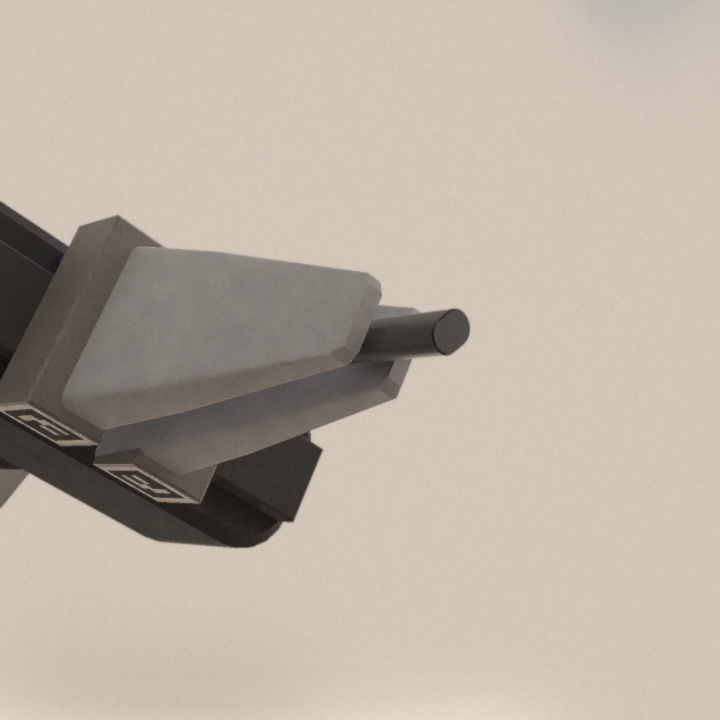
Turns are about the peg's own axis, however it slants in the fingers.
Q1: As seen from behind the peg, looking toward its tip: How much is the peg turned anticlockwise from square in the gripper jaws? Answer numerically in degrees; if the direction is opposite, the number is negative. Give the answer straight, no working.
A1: 27.7

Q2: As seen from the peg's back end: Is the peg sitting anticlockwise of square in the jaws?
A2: Yes

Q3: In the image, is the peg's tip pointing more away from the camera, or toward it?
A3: Toward
